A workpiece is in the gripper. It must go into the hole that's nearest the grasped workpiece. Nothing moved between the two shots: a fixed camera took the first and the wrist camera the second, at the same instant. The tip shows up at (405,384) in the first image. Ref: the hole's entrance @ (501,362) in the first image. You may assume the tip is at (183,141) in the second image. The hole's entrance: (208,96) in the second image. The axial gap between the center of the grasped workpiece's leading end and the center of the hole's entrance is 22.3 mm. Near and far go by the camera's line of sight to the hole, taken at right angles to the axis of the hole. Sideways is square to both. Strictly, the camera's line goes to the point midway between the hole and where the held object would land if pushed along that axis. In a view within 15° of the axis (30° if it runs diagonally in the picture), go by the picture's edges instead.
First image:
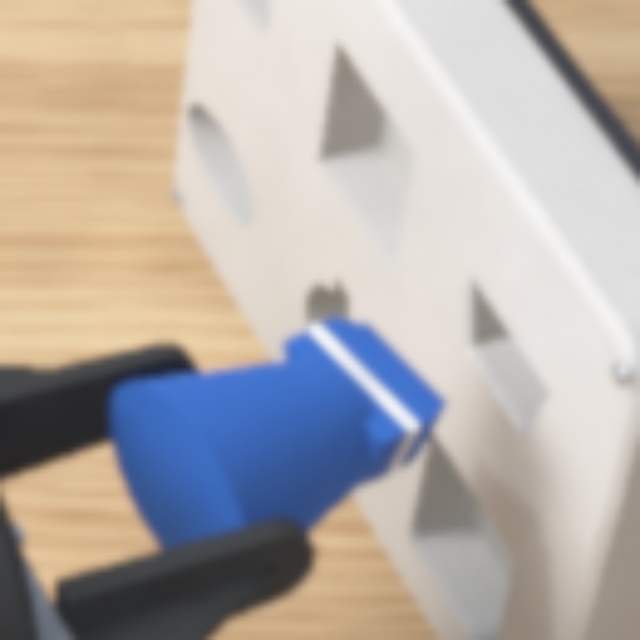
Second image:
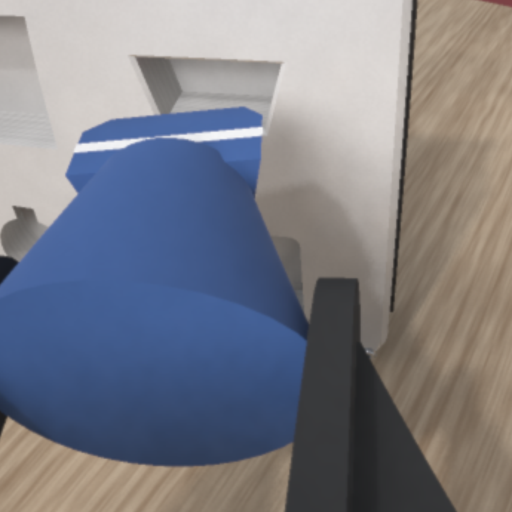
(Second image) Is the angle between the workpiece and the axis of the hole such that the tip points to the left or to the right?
left
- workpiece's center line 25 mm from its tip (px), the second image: (165,238)
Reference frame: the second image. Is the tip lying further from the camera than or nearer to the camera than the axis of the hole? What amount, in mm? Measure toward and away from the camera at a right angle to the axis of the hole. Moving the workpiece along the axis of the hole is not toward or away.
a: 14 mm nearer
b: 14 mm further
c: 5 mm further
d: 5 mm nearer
d
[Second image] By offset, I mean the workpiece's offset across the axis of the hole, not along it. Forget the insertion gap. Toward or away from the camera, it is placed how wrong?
Too much toward the camera
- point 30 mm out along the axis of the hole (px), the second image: (163,185)
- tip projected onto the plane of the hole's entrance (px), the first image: (509,355)
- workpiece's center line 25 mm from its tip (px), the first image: (298,435)
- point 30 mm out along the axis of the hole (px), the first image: (361,402)
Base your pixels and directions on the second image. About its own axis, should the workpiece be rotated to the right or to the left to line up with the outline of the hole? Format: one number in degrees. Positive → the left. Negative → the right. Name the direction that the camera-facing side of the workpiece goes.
-4
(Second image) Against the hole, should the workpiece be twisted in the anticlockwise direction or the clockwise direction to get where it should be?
clockwise
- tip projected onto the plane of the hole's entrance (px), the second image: (215,79)
